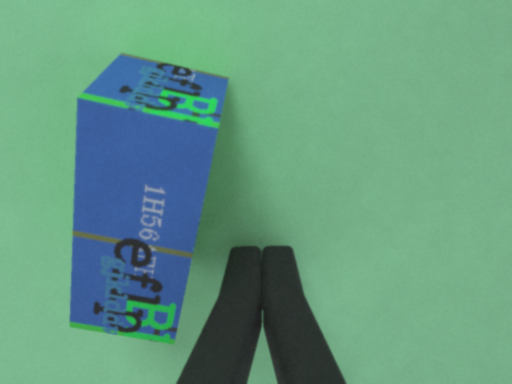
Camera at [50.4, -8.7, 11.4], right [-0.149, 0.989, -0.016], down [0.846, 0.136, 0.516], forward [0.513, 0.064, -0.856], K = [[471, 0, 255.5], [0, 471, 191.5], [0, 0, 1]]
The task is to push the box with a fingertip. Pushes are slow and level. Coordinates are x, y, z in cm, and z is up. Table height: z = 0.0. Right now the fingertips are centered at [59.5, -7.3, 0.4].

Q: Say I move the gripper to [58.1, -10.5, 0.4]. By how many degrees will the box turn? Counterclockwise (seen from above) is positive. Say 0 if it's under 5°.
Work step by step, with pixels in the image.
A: The push goes from [262, 266] to [158, 213].
In the image, it goes mostly left.
The center of mass is at [148, 203]. Projected to the push's height, it's at [157, 180].
The push's line passes below the center of mass.
Pushing left, below the center of mass, turns it clockwise.
Answer: -40
